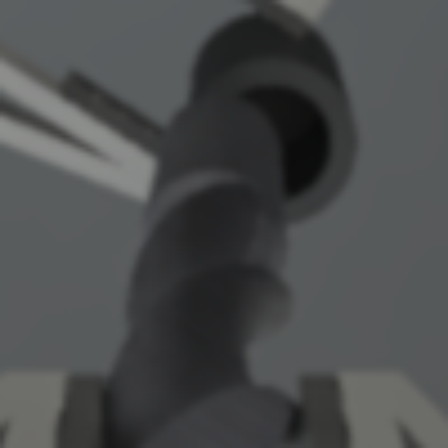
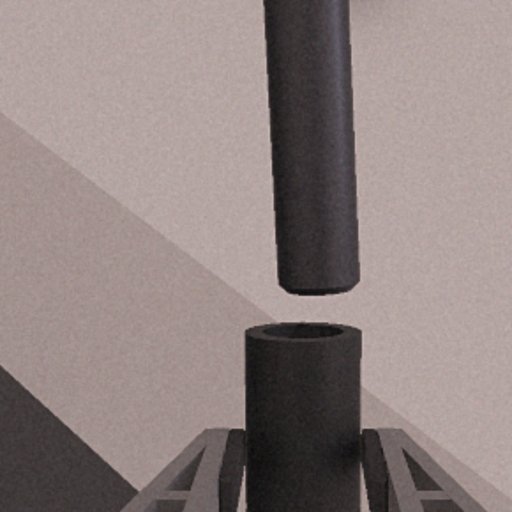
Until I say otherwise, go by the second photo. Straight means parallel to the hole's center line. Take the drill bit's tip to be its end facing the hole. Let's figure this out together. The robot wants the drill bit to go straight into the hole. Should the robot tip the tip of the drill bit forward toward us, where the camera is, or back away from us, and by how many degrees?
Forward toward us, 2 degrees.
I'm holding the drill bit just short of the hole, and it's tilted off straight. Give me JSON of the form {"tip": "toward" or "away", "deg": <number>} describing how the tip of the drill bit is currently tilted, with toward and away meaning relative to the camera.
{"tip": "away", "deg": 2}
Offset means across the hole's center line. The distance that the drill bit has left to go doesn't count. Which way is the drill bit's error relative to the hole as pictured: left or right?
Right
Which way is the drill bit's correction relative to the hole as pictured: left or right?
Left
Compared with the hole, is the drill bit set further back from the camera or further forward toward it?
Further forward
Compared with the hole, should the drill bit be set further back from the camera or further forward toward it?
Further back
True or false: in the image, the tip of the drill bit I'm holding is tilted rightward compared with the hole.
True
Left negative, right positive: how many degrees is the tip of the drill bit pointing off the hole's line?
3°
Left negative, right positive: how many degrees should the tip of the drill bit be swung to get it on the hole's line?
-3°
